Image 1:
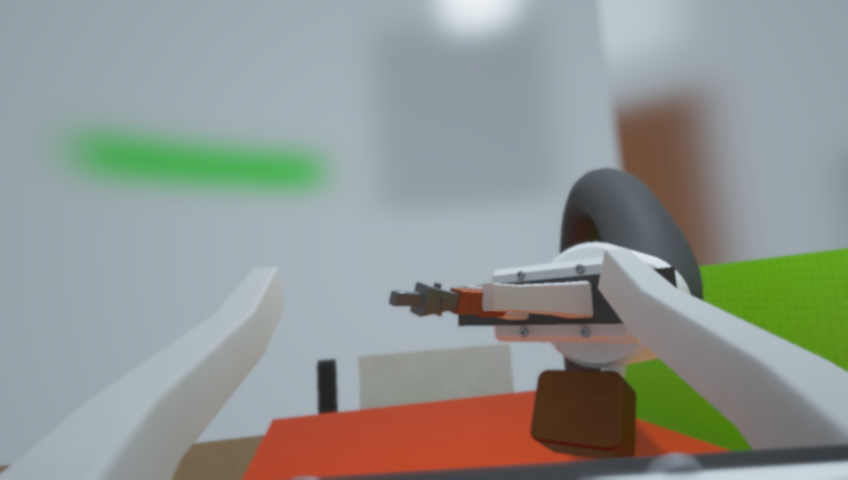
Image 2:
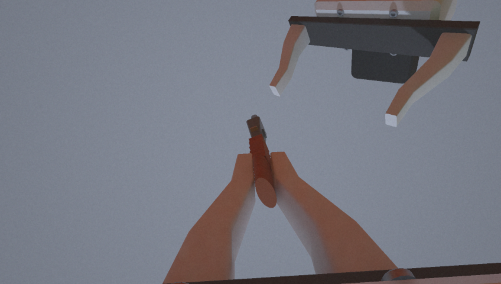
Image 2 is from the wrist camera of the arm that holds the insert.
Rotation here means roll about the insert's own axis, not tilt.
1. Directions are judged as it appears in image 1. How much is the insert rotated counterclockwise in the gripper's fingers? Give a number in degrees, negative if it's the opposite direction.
-20
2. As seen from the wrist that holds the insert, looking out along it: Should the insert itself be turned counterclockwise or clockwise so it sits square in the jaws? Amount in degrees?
Clockwise, 20°
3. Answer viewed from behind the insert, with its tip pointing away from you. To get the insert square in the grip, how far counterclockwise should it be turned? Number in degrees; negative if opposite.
-20
